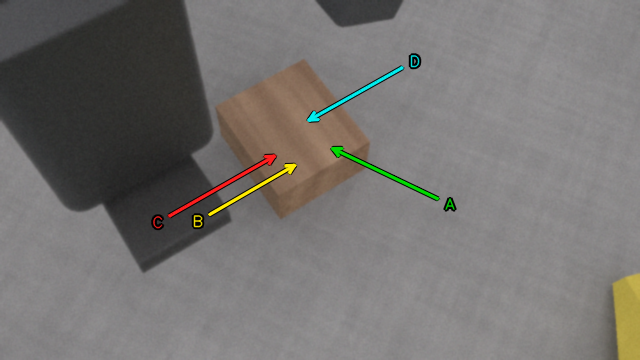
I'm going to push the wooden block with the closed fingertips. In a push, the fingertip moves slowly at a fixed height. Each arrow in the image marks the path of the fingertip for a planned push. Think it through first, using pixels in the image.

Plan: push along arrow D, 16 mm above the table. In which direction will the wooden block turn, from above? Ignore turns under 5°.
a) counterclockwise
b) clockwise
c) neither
Center of mass: (292, 138)
Path: (401, 67) to (309, 120)
The line of the push goes through the center of mass.
That leaves almost no lever to turn it.
Answer: c
